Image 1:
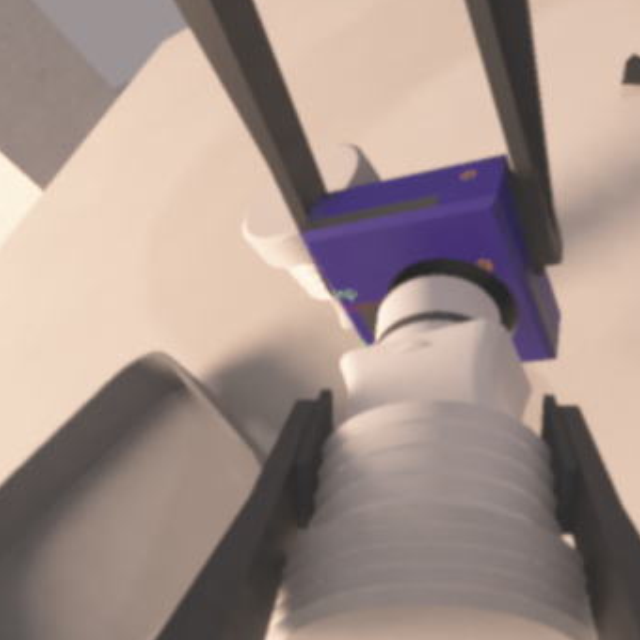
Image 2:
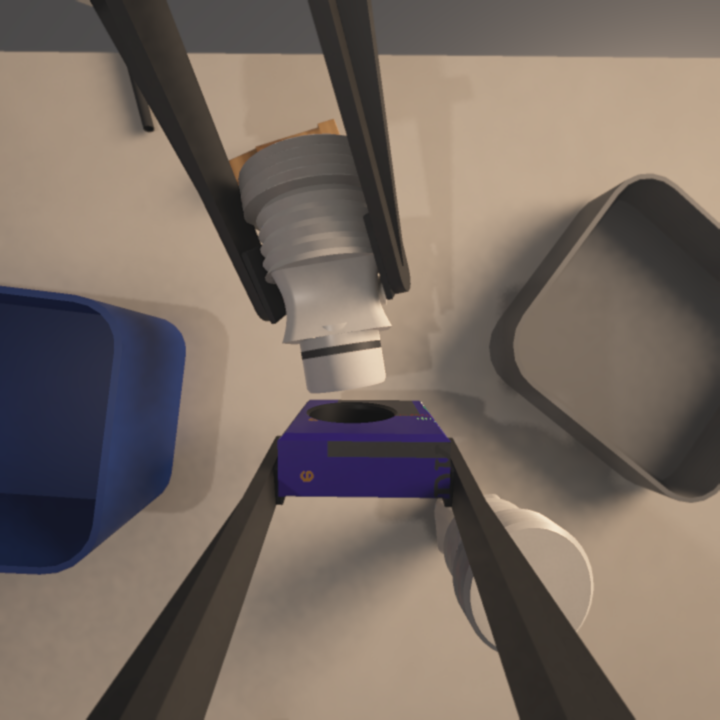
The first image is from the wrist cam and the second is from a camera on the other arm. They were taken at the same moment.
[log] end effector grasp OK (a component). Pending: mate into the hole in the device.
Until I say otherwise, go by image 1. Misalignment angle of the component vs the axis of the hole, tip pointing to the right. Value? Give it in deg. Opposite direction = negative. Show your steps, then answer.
Tip at [439, 318]
50 mm back along its center line: [434, 529]
If it were straight, that would be at [383, 522]
The difference has a component of 51.8 px to the right
At about 5.89 px/mm, that's 51.8 / 5.89 = 8.8 mm
Its back end leans asin(8.8 / 50) = 10° that way, so its tip points to the left
=> -10
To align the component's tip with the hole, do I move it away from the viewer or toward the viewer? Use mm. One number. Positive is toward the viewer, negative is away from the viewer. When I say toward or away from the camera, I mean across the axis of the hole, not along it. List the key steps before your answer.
Image 1: tip at [439, 318], hole at [451, 310]
Image 2: tip at [347, 386], hole at [352, 411]
Let g be the gap along the axis, d the offset away from image 1's camera, and s the offset to the right in image 1
s ≈ -2.4 mm
In image 1 it looks 2.4 mm out along the axis: 0.71 g + 0.7 d + 0.01 s = 2.4
In image 2 it looks 8.4 mm out along the axis: 0.97 g + 0.2 d + 0.12 s = 8.4
Solving: g = 10.4 mm, d = -7.1 mm
=> -7.1
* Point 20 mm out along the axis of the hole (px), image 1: [435, 372]
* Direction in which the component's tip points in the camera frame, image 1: [0.02, -0.66, 0.75]
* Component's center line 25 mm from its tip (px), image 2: [335, 313]
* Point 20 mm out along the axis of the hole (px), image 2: [352, 356]
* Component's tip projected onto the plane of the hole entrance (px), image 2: [346, 416]
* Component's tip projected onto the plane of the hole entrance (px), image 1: [447, 287]
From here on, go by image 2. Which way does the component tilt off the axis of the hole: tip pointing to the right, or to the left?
Right
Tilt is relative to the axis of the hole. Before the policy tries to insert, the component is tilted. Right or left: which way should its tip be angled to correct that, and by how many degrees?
Left, 9 degrees
